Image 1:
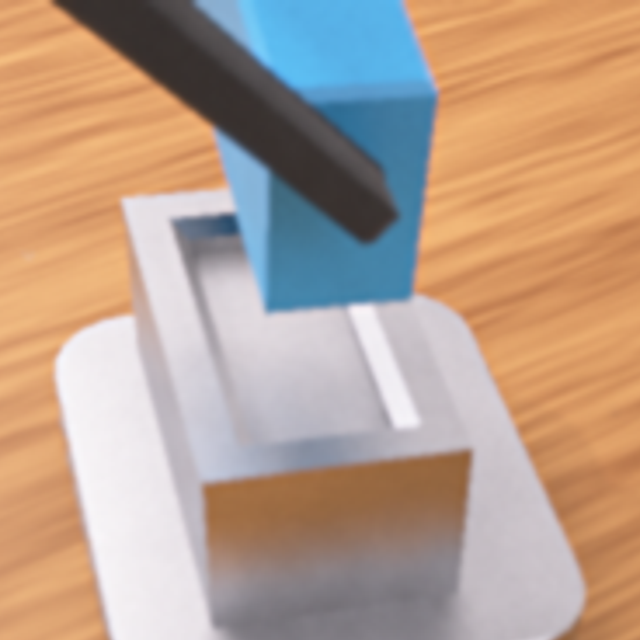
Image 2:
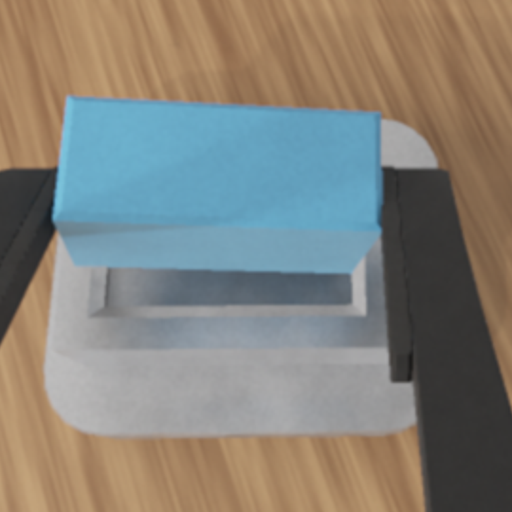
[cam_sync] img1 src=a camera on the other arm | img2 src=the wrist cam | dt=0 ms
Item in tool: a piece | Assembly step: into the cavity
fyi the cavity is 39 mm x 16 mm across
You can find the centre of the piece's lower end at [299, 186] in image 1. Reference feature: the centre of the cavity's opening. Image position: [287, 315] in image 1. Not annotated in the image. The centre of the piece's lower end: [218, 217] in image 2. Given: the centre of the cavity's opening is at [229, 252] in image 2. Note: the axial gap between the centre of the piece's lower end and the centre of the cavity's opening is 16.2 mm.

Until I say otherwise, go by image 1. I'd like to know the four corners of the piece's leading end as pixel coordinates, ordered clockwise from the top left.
[204, 78], [323, 72], [400, 302], [271, 314]
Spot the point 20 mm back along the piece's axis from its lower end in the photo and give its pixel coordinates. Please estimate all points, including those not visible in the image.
[306, 15]
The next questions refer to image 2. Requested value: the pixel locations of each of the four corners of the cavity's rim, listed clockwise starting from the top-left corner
[109, 203], [351, 202], [352, 302], [101, 304]
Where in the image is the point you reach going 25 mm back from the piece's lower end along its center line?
[224, 164]
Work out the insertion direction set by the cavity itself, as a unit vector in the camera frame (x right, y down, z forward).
[-0.02, 0.37, 0.93]
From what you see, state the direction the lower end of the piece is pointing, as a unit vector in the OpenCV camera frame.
[-0.16, 0.38, 0.91]
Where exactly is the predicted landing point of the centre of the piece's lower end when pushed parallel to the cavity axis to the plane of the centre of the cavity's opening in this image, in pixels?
[229, 243]
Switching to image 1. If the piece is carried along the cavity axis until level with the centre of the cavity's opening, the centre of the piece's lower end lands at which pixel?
[299, 314]
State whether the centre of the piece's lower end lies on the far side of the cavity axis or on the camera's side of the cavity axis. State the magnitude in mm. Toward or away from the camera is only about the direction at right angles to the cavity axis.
Far side, 0.2 mm
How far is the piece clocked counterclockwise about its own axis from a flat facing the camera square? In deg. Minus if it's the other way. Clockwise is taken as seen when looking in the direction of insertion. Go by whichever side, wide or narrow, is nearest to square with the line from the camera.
+14
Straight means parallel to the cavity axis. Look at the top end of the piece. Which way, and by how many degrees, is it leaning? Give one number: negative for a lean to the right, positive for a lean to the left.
-2°
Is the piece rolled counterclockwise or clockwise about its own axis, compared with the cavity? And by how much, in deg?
0°
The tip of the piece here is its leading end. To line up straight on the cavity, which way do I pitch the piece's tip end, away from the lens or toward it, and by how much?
Toward the lens, 8°
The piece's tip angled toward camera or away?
away
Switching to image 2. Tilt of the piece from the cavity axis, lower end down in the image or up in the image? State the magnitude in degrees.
Down, 1°
